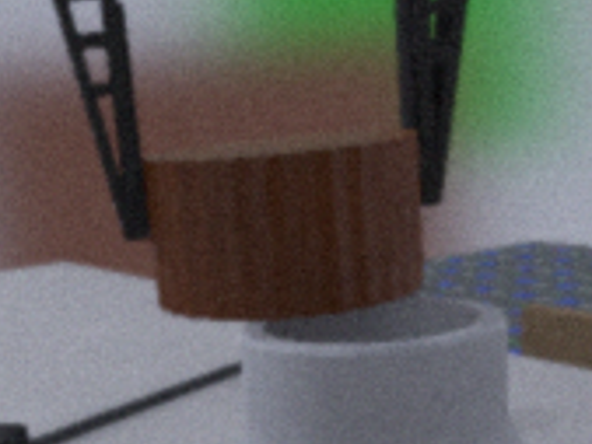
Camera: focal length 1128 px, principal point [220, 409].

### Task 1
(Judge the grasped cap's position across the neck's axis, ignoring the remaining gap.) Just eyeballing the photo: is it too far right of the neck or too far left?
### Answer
It's too far left.
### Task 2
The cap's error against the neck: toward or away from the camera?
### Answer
Away
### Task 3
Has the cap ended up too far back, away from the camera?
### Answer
Yes
